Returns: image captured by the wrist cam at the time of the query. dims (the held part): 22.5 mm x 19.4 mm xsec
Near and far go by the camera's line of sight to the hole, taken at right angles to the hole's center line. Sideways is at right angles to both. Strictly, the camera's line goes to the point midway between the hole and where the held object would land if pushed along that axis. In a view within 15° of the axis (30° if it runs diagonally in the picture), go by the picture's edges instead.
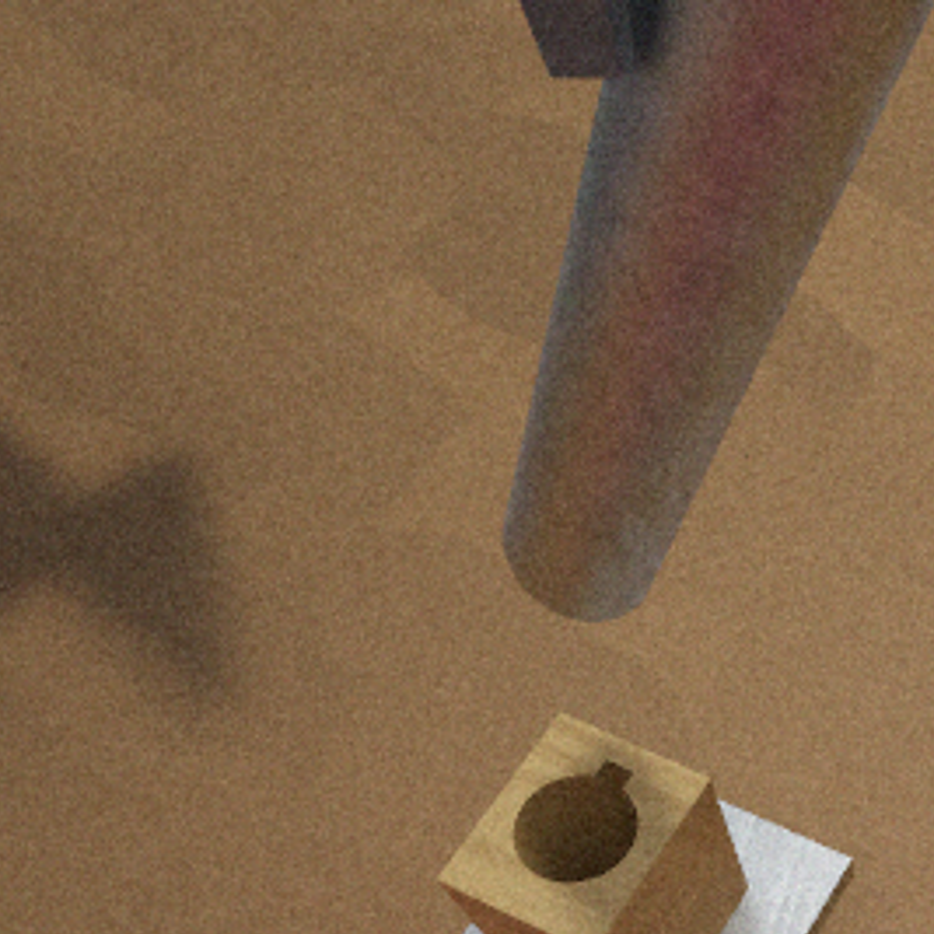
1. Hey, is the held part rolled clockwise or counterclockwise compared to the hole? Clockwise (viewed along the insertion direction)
Counterclockwise
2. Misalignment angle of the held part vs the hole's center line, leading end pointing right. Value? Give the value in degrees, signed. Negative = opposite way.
-18
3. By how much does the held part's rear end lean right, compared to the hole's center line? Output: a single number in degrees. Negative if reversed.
18
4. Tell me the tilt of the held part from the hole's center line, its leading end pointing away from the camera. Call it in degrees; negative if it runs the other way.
25
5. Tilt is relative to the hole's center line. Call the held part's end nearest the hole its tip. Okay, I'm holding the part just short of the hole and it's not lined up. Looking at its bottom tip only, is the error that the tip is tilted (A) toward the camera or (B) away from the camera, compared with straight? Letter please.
B
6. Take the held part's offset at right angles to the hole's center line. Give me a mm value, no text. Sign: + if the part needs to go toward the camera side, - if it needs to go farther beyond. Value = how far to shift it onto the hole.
12.3
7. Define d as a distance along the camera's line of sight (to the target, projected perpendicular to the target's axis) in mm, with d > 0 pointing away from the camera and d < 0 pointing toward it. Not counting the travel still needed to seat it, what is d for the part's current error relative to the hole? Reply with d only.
12.3
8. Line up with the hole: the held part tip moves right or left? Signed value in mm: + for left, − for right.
17.7
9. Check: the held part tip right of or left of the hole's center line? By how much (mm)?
Right, 17.7 mm
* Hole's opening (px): [575, 827]
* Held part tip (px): [580, 551]
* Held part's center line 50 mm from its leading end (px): [670, 294]
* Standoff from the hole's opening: 37.9 mm
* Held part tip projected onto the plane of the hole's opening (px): [651, 726]
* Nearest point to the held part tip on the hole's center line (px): [483, 668]
